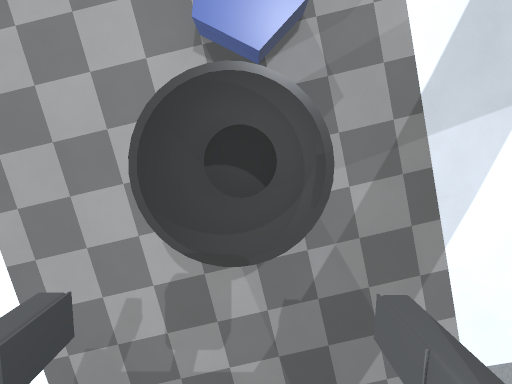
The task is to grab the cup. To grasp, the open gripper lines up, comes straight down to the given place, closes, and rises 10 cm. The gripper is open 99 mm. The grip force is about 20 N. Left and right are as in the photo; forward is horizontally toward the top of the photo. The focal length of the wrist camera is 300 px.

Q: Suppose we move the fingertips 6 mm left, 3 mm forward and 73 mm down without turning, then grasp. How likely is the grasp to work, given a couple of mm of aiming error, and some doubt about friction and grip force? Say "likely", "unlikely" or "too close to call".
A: unlikely
